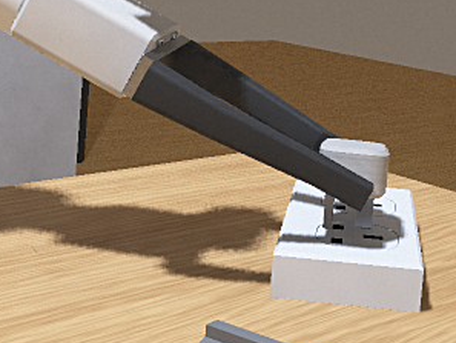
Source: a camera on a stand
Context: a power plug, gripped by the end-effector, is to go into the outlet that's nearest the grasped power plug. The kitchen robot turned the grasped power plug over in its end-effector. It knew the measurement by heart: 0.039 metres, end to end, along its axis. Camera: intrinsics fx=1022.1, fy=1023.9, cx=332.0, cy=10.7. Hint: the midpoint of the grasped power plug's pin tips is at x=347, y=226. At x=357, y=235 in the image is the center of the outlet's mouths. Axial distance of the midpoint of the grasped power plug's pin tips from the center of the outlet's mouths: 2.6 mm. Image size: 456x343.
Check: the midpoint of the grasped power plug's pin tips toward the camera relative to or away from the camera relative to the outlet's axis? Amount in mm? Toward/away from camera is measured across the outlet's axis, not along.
Hard to tell from this view: somewhere between 2.0 mm away and 13.0 mm away. A closer look or another angle would help.

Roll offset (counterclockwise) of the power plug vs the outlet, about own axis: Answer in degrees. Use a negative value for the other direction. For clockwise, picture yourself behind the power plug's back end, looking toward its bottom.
0.0

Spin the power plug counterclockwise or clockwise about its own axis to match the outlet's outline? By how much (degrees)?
0.0°

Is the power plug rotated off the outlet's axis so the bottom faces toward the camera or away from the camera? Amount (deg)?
toward, 6.6°

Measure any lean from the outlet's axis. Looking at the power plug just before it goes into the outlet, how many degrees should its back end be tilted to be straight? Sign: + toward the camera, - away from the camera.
+6.6°

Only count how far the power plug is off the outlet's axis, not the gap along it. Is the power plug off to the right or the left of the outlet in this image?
The left

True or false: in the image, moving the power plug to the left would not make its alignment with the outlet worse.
False

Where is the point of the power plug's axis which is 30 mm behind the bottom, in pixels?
x=353, y=163

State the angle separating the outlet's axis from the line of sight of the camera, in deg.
73.2°

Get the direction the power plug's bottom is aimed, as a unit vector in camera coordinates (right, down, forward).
[-0.10, 0.99, -0.03]

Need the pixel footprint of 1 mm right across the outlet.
2.1

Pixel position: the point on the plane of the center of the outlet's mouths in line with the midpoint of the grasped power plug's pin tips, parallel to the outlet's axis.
x=346, y=231

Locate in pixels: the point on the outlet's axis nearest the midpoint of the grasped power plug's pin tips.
x=357, y=230
